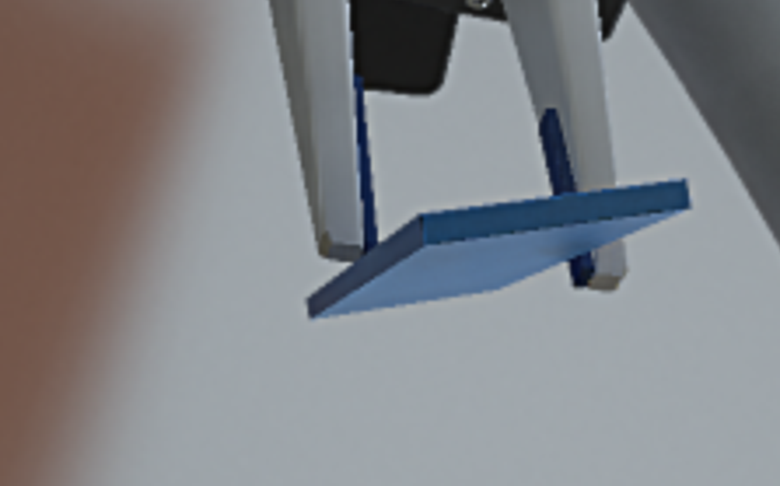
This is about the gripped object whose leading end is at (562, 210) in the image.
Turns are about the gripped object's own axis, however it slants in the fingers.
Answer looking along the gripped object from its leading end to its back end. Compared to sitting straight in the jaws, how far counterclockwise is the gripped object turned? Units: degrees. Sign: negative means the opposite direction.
14.5
